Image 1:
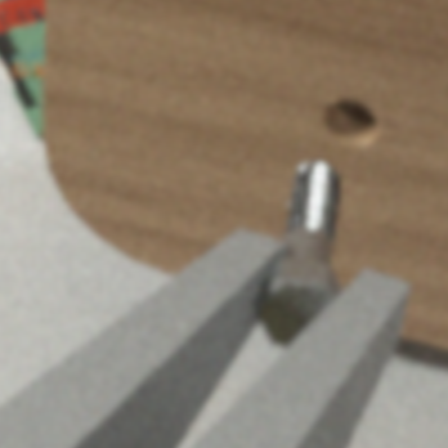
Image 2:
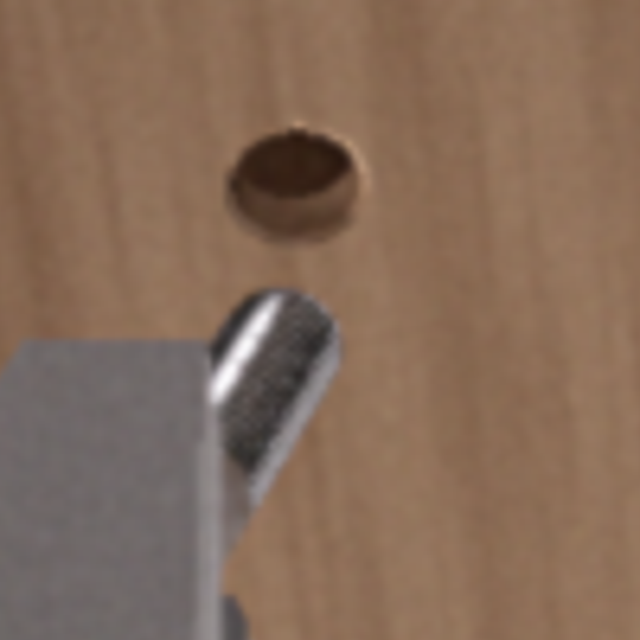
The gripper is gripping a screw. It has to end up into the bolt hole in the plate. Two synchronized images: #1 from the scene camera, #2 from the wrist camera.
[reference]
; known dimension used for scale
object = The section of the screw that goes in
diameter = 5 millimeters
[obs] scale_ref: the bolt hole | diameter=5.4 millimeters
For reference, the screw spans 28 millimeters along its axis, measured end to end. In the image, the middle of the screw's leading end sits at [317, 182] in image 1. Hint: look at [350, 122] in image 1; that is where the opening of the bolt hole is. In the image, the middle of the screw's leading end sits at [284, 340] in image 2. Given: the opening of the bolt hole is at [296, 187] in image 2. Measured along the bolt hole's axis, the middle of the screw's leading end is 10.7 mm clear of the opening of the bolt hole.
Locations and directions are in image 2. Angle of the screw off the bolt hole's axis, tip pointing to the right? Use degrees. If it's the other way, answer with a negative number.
15

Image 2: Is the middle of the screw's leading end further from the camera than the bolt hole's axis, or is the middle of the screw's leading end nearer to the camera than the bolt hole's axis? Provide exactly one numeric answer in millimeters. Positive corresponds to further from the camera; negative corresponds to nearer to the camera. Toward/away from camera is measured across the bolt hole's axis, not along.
0

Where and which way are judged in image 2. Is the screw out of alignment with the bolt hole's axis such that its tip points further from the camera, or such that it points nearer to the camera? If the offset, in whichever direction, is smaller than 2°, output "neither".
Further

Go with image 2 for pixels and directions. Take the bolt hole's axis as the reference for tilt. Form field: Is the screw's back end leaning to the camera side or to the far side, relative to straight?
The back end leans 12° to the camera side.

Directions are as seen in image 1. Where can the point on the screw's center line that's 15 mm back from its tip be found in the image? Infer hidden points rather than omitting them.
[307, 253]

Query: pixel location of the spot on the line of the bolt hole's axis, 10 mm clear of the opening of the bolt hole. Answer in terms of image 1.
[321, 184]

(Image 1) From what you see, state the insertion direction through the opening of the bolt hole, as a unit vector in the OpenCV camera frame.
[0.38, -0.65, 0.66]

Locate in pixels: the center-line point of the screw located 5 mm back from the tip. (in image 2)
[251, 393]

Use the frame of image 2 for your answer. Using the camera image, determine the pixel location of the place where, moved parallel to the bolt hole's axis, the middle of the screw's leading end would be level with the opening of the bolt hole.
[278, 193]

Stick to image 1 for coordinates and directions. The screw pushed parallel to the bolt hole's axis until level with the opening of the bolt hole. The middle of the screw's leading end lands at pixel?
[349, 116]
